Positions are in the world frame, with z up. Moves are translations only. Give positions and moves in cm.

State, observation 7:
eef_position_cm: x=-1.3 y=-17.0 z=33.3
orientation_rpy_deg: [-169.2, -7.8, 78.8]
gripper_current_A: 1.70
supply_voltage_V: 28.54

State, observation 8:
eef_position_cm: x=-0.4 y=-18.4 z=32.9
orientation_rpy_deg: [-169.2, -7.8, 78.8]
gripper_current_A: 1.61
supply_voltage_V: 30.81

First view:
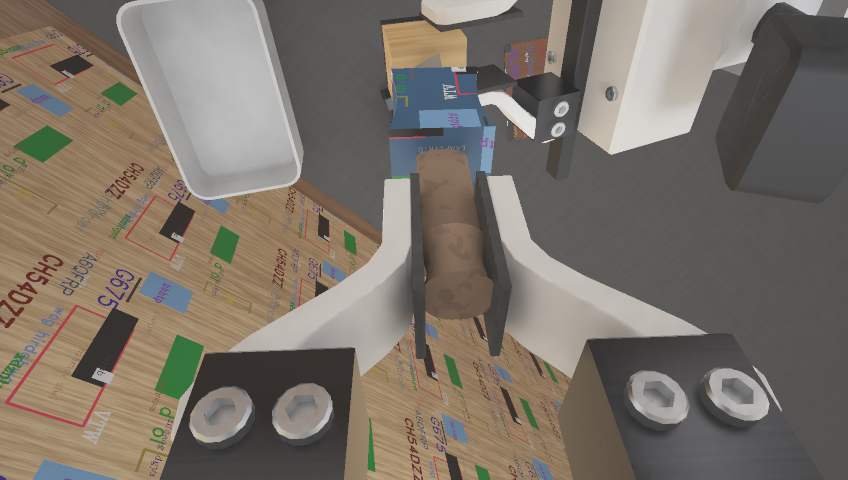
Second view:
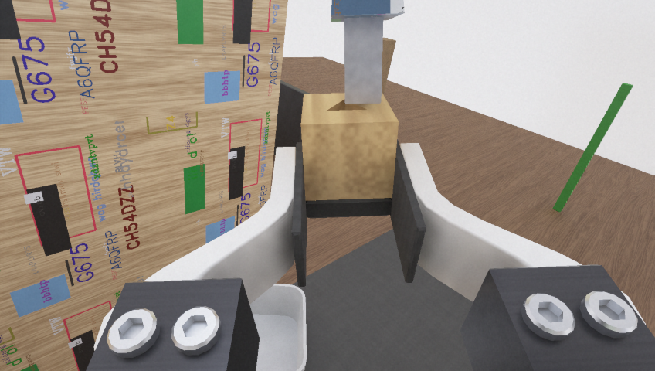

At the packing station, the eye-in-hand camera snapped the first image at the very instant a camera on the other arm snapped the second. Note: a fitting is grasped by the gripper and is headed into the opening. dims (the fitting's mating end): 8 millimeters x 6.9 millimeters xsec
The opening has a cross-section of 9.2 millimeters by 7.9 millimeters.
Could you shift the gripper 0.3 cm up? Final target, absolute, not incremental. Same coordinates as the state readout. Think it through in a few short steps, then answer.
Now at x=-0.4 y=-18.4 z=32.9
Move by x=0.0 y=0.0 z=0.3
x: -0.4 + 0.0 = -0.4
y: -18.4 + 0.0 = -18.4
z: 32.9 + 0.3 = 33.2
Final answer: x=-0.4 y=-18.4 z=33.2
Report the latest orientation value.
[-169.2, -7.8, 78.8]
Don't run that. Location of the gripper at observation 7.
x=-1.3 y=-17.0 z=33.3
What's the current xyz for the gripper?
x=-0.4 y=-18.4 z=32.9
